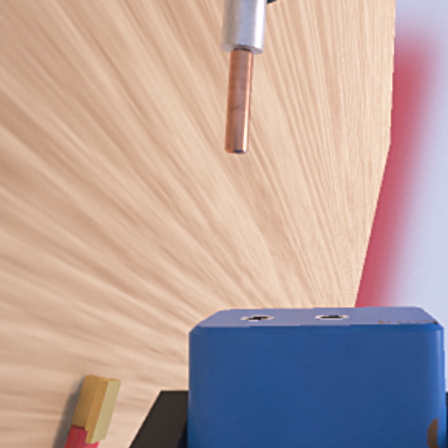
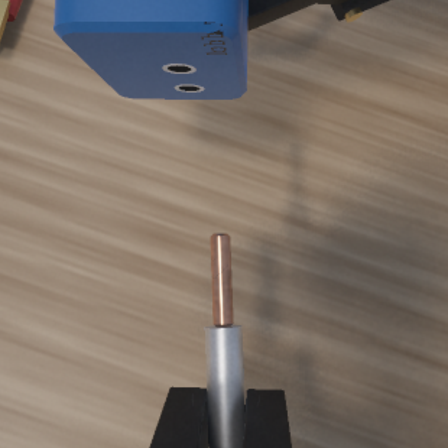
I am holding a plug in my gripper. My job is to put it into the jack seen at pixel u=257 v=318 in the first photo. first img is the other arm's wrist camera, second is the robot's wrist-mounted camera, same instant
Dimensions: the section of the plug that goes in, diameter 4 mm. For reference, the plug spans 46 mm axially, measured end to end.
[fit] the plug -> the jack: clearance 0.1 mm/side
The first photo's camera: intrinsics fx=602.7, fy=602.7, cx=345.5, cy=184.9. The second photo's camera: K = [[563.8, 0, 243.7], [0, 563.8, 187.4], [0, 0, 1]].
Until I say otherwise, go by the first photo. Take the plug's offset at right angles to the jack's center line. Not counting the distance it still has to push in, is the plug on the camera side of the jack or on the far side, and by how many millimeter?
On the camera side, 6 mm.
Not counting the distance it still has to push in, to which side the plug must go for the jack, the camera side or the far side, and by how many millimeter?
To the far side, 6 mm.
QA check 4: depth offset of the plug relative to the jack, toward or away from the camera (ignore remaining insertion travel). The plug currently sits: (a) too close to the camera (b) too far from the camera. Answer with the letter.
a
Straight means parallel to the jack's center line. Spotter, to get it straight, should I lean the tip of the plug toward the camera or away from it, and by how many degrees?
Toward the camera, 4°
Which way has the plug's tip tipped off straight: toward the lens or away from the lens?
Away from the lens, by 4°.
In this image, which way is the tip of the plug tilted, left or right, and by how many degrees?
Left, 3 degrees
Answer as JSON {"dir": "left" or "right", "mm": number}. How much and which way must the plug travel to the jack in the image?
{"dir": "right", "mm": 4}
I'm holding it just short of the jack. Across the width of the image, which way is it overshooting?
To the left.
